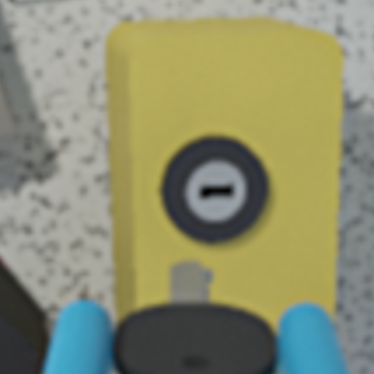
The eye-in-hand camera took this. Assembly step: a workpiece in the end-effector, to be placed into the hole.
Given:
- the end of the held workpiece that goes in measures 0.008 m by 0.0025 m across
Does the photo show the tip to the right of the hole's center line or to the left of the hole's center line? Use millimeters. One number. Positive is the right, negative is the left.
-16.1

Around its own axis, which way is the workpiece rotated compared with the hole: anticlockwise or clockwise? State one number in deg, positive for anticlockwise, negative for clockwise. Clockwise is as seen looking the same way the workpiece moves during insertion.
-1

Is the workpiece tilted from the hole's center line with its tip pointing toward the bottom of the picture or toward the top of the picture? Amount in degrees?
5° up

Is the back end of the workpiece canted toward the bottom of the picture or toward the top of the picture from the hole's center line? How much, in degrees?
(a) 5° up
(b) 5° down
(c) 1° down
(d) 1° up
b

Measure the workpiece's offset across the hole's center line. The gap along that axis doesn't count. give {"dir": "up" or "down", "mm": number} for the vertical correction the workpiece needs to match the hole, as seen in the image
{"dir": "up", "mm": 1.6}

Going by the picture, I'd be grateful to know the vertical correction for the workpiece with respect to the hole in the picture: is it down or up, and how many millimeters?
Up, 1.6 mm

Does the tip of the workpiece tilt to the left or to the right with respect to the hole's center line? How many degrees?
11° right

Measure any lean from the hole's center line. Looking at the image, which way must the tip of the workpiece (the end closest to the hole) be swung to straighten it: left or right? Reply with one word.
left

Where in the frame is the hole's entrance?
(216, 191)

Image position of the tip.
(191, 265)

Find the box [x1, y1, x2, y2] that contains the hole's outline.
[198, 183, 234, 199]

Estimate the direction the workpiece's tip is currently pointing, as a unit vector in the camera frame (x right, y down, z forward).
[-0.01, -0.38, 0.92]

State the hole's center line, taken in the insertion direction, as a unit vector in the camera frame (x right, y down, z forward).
[-0.20, -0.29, 0.93]

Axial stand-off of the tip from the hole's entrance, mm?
46.7 mm

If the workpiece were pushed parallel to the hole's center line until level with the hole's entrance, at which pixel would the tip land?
(148, 201)

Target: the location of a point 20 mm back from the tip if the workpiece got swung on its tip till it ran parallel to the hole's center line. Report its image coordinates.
(217, 303)
